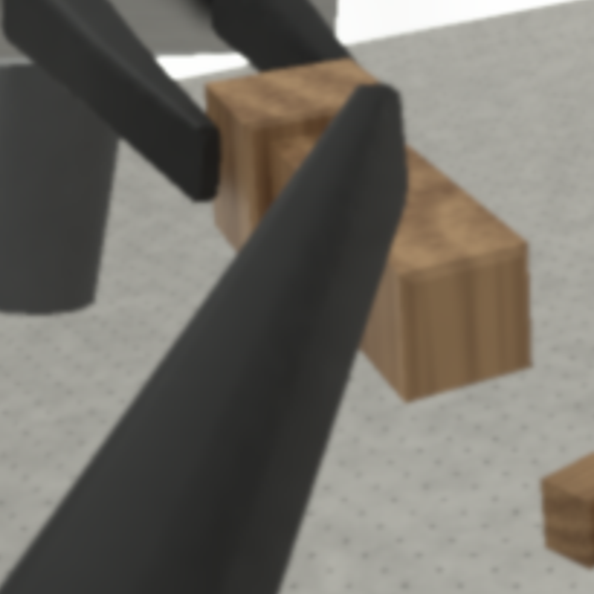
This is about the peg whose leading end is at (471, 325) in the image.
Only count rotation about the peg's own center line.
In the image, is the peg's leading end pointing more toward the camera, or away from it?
Toward

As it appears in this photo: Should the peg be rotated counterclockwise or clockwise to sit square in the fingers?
Clockwise
